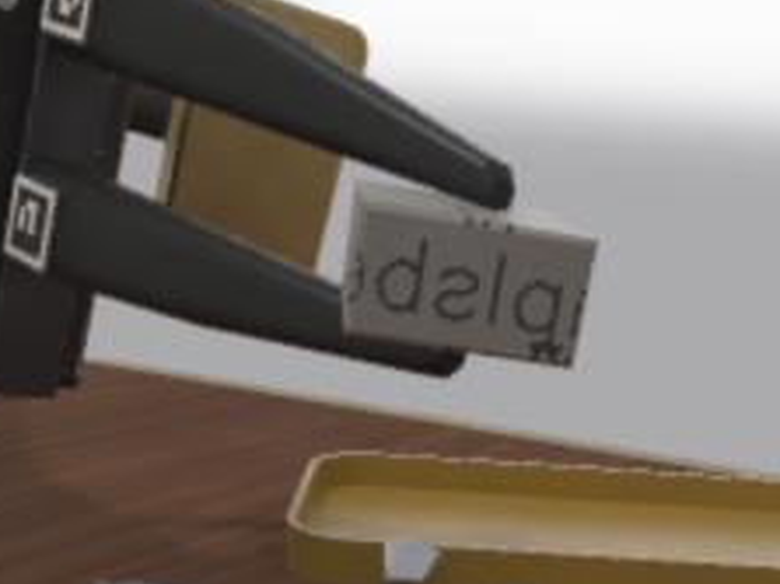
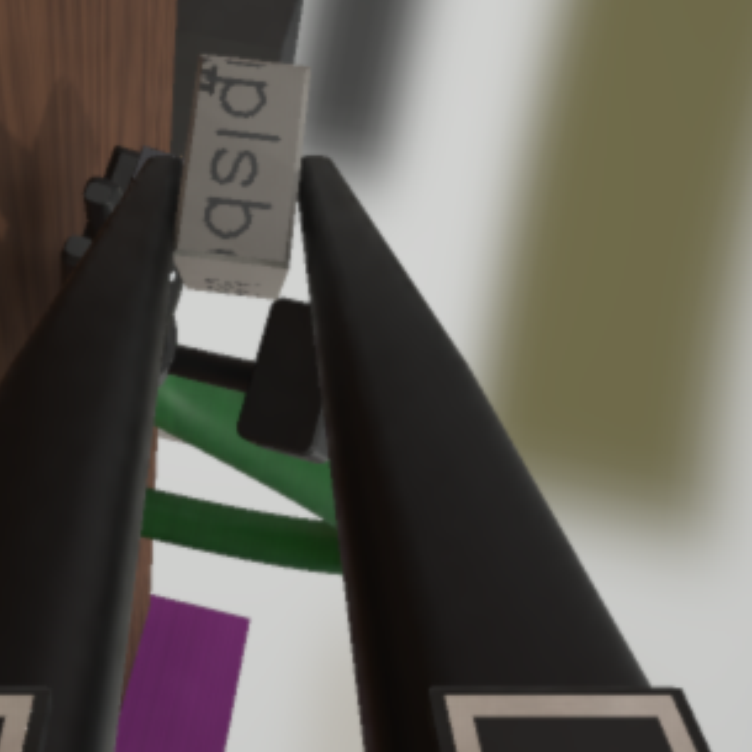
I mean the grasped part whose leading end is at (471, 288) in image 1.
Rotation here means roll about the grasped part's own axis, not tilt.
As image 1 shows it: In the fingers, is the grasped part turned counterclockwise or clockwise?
counterclockwise
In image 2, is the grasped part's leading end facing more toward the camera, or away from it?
away
